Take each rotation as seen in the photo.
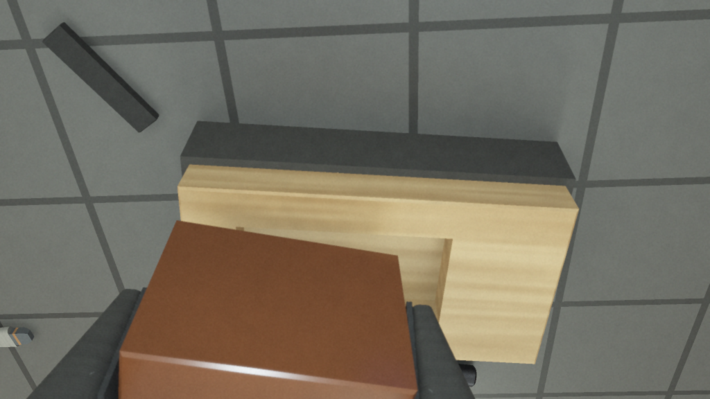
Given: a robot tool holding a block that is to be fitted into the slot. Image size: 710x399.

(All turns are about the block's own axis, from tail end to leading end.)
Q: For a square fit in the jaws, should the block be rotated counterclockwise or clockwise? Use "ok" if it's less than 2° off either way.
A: Counterclockwise
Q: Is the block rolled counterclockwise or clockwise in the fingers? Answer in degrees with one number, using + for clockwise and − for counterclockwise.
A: +9
